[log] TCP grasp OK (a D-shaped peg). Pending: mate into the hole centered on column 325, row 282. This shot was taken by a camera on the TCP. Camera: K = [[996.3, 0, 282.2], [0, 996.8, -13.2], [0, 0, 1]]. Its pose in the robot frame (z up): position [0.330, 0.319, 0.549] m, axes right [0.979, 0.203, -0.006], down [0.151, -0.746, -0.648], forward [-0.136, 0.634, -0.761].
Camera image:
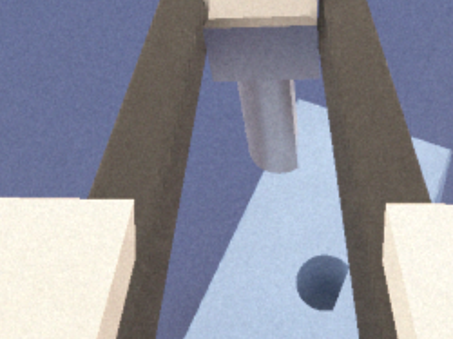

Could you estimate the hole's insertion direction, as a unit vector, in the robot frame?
[0.00, 0.00, -1.00]
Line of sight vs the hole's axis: 24°
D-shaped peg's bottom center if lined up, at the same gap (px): (329, 210)
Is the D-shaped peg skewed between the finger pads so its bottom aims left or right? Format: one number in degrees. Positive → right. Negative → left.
5
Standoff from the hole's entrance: 31.2 mm
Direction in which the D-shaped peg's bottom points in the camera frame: [0.05, 0.60, 0.80]
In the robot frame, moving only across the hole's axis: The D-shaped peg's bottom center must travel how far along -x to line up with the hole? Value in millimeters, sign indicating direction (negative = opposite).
-11.7
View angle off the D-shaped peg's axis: 28°
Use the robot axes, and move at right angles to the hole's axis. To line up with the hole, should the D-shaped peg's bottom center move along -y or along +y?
-y
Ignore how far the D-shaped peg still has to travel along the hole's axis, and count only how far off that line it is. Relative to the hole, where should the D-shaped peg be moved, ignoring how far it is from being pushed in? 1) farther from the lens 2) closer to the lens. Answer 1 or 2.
2
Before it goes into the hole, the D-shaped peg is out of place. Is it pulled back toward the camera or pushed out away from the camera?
Pushed out
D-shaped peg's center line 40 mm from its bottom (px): (265, 28)
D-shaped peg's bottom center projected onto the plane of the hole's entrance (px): (281, 222)
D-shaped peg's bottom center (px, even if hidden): (280, 146)
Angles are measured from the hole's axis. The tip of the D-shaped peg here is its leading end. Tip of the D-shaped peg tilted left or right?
Right
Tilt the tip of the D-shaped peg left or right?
Left
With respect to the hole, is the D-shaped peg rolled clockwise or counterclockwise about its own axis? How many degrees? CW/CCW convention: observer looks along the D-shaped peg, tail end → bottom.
Counterclockwise, 22°
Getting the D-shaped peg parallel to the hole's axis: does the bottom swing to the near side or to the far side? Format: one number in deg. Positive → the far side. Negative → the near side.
-3
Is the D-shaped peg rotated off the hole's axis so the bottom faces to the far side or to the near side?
Far side
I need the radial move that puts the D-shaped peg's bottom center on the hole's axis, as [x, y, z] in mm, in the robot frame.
[11.7, -11.4, 0.0]
